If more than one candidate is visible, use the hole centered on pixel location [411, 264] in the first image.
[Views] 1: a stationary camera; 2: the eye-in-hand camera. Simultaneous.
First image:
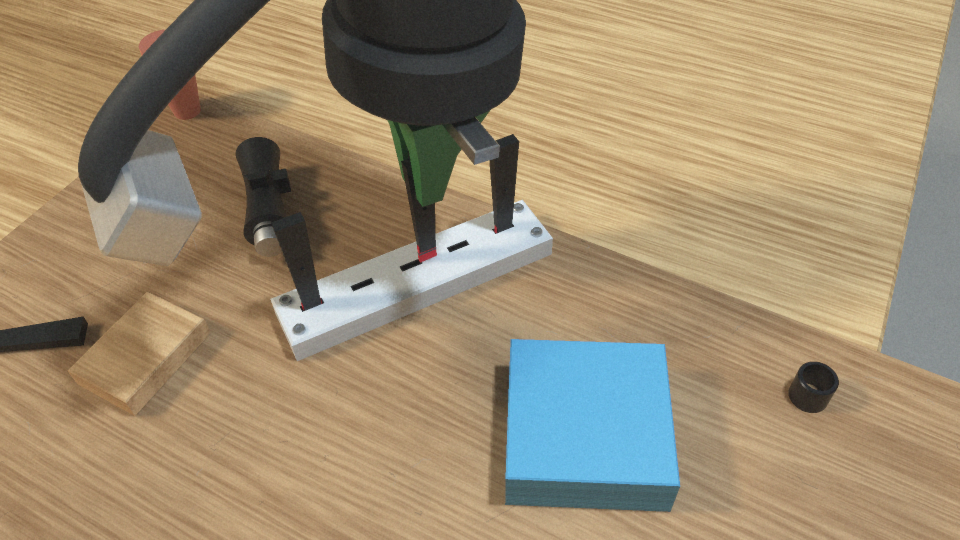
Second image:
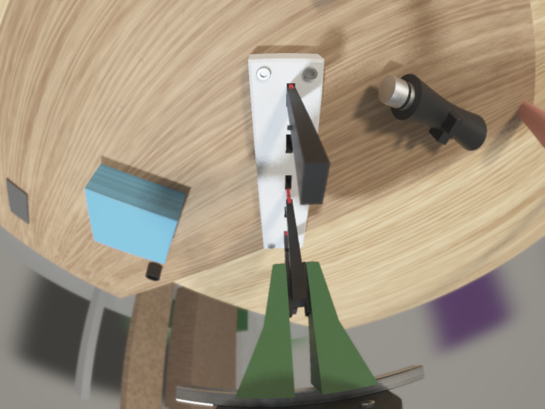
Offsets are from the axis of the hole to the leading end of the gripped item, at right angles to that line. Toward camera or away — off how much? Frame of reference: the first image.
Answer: 2.9 mm away from the camera.

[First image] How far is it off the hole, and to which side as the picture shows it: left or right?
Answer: 7.8 mm to the right
